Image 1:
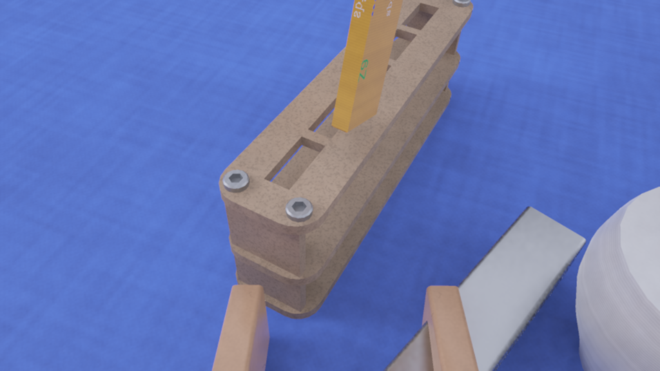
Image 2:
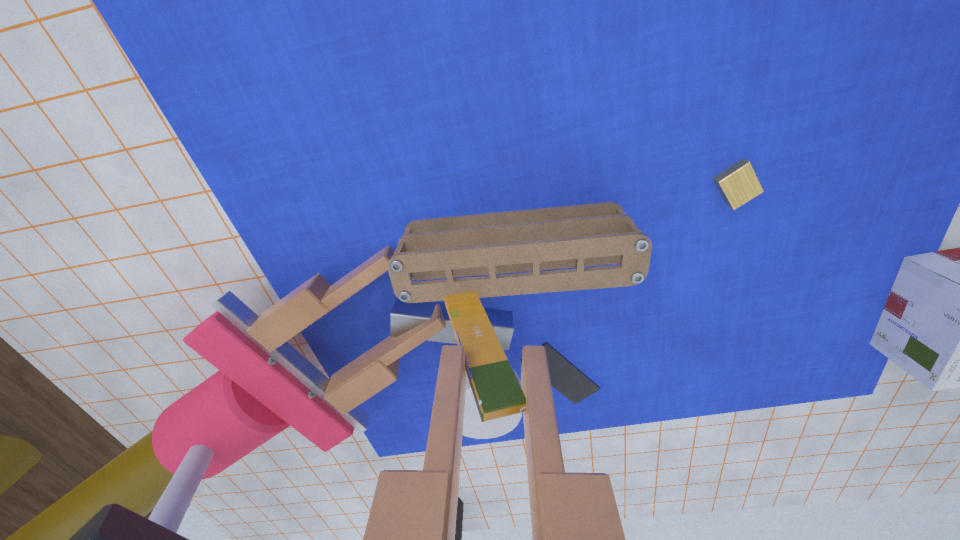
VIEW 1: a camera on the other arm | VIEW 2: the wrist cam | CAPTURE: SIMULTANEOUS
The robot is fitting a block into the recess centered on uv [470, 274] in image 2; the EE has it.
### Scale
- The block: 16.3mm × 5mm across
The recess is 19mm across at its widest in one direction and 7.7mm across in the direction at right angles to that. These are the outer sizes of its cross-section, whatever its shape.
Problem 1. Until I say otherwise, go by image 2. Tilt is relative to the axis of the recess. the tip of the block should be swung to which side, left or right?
right

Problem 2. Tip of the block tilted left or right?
Left

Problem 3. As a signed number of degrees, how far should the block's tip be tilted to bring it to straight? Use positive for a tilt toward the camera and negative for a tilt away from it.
+4°

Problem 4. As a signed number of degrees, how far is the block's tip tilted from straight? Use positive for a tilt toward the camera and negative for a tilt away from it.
-4°

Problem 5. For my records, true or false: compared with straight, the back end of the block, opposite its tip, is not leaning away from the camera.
True

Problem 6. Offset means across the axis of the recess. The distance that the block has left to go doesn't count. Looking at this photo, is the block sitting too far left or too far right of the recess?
It's sitting too far left.

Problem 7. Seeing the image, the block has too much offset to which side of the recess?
The left

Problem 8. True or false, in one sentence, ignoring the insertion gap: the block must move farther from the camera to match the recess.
False, it must not move farther from the camera.

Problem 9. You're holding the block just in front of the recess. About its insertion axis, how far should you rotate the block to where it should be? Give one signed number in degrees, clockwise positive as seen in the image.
-5°
